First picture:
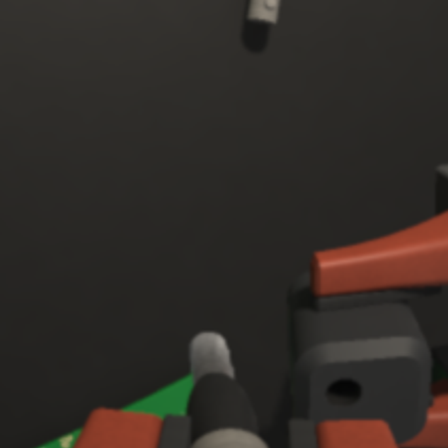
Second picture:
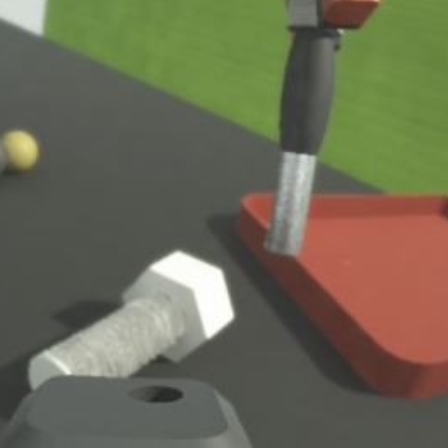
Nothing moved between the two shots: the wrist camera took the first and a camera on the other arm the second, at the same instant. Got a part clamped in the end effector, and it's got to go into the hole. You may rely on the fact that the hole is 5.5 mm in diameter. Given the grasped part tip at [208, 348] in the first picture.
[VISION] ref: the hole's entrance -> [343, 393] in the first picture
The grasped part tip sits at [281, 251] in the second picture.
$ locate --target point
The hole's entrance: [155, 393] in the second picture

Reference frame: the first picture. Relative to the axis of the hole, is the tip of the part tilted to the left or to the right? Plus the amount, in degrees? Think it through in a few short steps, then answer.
Tip at [208, 348]
20 mm back along its center line: [219, 416]
If it were straight, that would be at [195, 436]
The difference has a component of 25.8 px to the right
At about 9.6 px/mm, that's 25.8 / 9.6 = 2.7 mm
Its tail end leans asin(2.7 / 20) = 8° that way, so its tip points to the left
So: 8 degrees left
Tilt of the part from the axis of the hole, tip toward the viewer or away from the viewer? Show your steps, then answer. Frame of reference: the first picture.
If it were straight, the part would be seen about 30° from end-on
It's seen about 23° from end-on
Its tail end leans 30 - 23 = 7° toward the viewer, so its tip points away from the viewer
So: Away
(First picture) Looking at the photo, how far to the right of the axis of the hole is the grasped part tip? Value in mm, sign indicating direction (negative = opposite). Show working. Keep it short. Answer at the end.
Tip at [208, 348], hole at [343, 393]
Gap along the axis ≈ 13.4 mm
Pushed straight in, it lands at [214, 304]
Its miss has a component of 124.8 px to the left
Scale that way ≈ 6.69 px/mm
Offset = 124.8 / 6.69 = 18.7 mm
So: -18.7
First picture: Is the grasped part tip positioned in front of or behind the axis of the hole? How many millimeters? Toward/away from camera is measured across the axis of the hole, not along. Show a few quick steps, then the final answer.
The first picture: tip at [208, 348], hole at [343, 393]
The second picture: tip at [281, 251], hole at [155, 393]
Let g be the gap along the axis, d the offset away from the first picture's camera, and s the offset to the right in the first picture
s ≈ -18.7 mm
In the first picture it looks -9.2 mm out along the axis: 0.56 g + 0.82 d + 0.12 s = -9.2
In the second picture it looks 19.2 mm out along the axis: 0.95 g - 0.03 d - 0.32 s = 19.2
Solving: g = 13.4 mm, d = -17.6 mm
So: 17.6 mm in front
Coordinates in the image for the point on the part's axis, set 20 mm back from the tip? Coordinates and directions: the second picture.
[305, 104]
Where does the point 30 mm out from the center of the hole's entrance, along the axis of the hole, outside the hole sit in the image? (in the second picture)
[167, 101]
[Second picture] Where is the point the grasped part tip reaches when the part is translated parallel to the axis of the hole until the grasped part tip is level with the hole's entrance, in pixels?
[276, 347]
